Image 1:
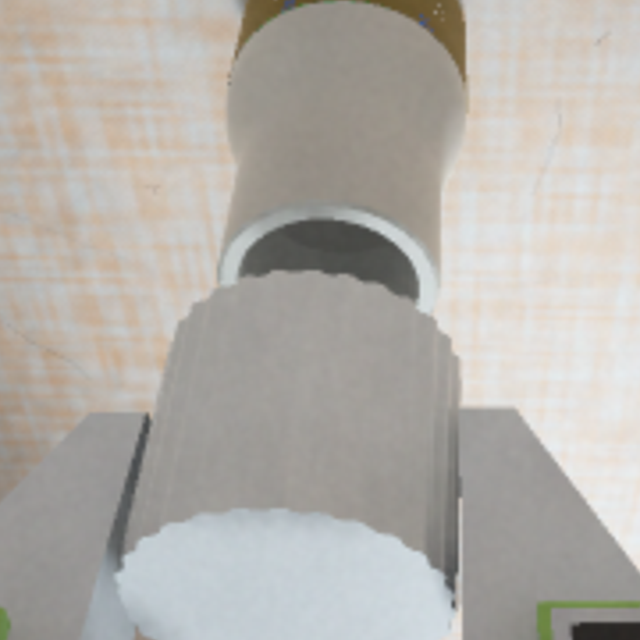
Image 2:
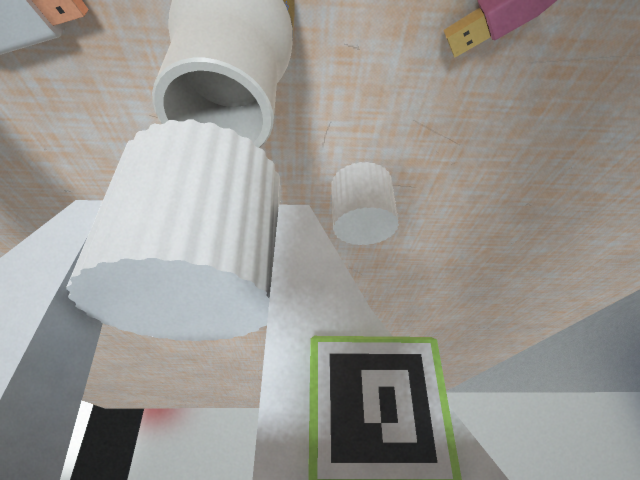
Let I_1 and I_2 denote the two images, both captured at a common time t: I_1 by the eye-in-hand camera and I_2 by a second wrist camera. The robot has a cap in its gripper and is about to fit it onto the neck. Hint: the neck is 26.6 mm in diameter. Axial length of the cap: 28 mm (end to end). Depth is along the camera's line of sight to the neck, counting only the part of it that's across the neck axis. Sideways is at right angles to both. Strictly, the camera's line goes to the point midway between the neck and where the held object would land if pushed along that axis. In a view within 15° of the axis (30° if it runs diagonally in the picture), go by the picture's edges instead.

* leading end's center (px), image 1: (315, 373)
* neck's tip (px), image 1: (328, 288)
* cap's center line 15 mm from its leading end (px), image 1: (301, 487)
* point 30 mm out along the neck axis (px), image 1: (307, 490)
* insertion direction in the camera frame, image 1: [0.02, -0.71, 0.70]
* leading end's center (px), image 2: (205, 183)
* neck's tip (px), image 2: (214, 116)
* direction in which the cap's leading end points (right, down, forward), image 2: [-0.03, -0.82, 0.57]
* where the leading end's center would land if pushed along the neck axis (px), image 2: (217, 129)
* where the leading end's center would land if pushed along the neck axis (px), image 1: (327, 265)
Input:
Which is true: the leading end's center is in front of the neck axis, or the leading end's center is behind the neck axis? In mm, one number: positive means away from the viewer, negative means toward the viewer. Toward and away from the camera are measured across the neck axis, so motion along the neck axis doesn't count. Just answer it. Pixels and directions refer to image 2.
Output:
3.5
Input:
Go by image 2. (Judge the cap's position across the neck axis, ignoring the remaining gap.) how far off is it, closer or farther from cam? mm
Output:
farther, 3.5 mm
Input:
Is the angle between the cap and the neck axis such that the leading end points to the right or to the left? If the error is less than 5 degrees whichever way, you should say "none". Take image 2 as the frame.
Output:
none
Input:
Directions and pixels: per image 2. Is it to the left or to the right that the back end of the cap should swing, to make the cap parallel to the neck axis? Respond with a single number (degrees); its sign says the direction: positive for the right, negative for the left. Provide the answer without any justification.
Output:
0
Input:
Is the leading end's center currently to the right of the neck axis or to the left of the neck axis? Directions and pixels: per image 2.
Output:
right
